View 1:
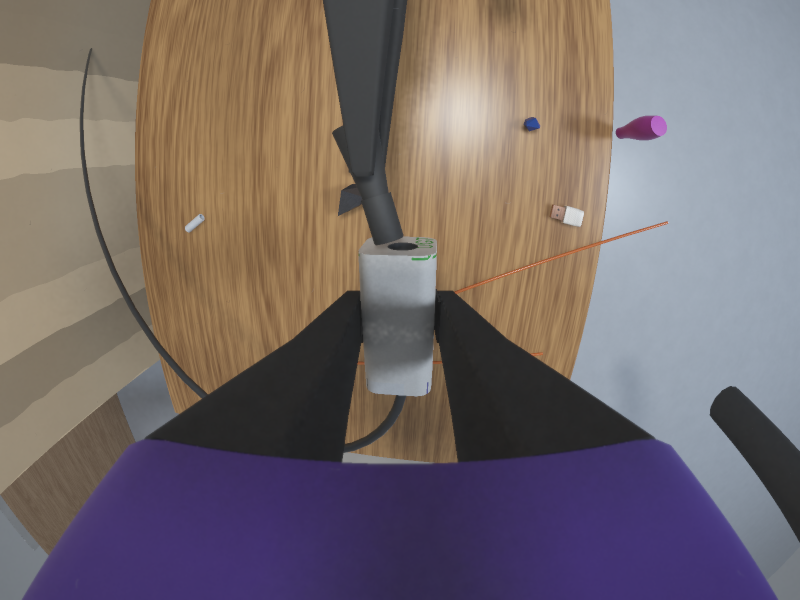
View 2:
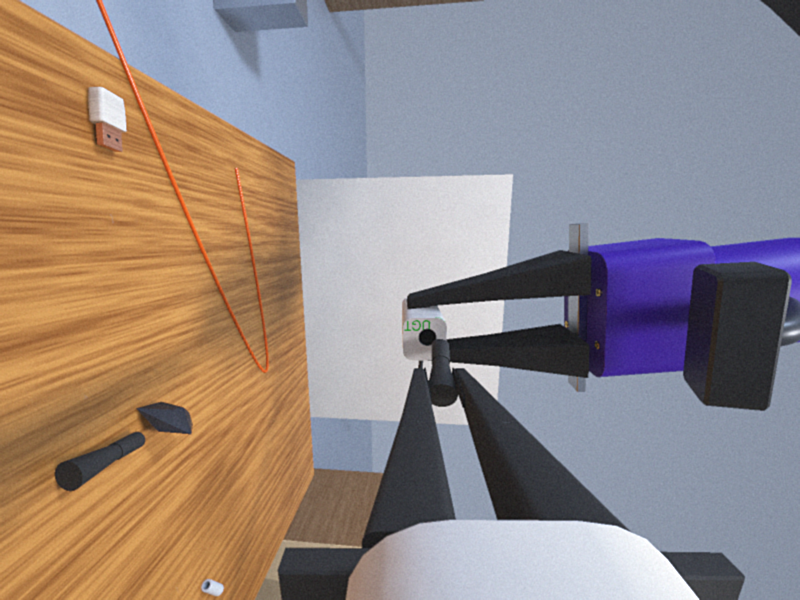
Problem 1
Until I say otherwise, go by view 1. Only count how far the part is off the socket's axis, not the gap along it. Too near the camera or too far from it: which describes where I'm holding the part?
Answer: Too near the camera.
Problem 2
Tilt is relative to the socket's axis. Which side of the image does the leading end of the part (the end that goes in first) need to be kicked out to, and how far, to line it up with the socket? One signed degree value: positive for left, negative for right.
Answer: 16°
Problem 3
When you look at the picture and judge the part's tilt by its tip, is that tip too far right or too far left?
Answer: The tip is too far right.
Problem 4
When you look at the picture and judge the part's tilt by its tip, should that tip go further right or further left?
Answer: The tip should go further left.
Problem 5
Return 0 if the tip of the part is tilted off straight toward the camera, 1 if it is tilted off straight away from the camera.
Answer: 0
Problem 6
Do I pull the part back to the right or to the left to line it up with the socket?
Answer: right
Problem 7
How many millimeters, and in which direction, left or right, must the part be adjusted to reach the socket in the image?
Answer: 5 mm, right
